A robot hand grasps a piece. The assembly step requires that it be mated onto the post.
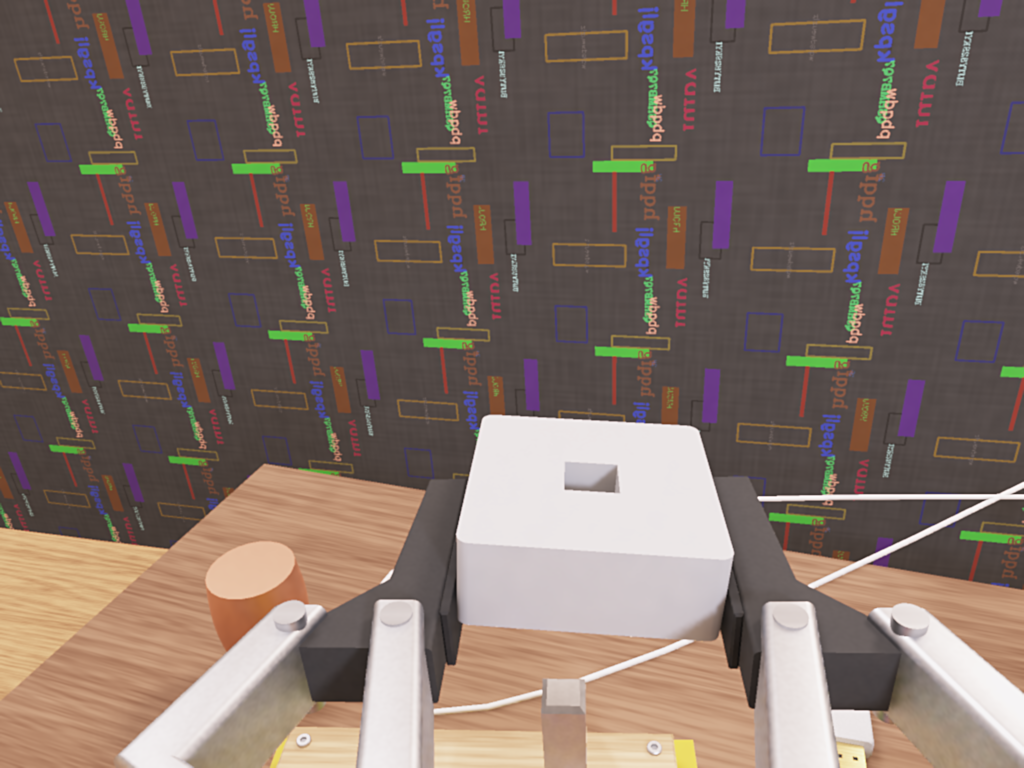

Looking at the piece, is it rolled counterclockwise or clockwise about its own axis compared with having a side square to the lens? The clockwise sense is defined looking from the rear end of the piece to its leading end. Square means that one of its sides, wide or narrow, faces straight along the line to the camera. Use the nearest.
counterclockwise

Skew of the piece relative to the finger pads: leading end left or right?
left
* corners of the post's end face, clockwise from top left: (547, 679), (579, 679), (579, 705), (546, 705)

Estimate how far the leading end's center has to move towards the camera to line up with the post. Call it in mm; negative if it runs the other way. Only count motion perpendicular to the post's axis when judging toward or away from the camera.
2

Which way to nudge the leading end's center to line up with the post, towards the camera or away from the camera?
towards

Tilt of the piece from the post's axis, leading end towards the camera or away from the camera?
towards

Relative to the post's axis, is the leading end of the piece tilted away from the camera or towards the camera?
towards
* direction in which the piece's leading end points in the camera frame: [-0.03, 0.90, 0.43]
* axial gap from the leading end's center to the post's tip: 32 mm
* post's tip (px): (563, 692)

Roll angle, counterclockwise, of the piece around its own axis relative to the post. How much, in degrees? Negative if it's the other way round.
0
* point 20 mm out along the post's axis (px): (559, 611)
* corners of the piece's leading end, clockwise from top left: (482, 484), (687, 496), (720, 644), (455, 625)
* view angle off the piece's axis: 53°
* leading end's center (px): (585, 553)

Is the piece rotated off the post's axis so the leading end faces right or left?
left

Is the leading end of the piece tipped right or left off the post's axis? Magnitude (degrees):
left, 5°

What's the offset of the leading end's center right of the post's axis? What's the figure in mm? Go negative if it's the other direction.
5

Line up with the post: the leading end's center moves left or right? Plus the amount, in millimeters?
left, 5 mm
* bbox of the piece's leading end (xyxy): [455, 484, 720, 644]
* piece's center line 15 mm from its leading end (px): (591, 477)
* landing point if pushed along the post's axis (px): (588, 685)
